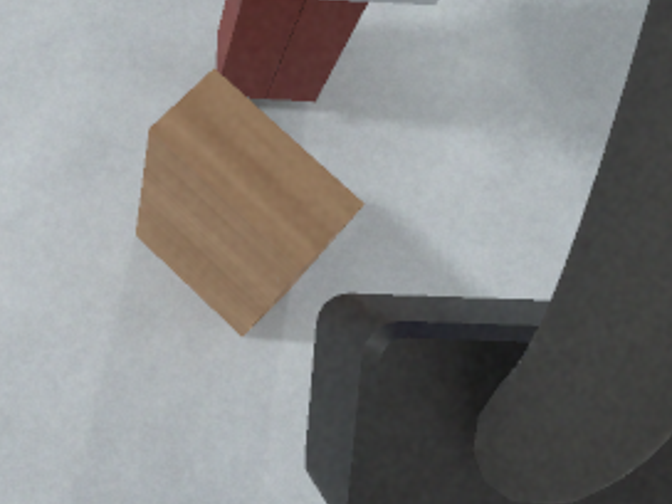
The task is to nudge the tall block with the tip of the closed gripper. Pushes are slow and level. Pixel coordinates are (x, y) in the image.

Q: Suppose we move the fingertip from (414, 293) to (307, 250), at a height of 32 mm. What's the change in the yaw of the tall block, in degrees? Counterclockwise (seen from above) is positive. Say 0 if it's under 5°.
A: 0
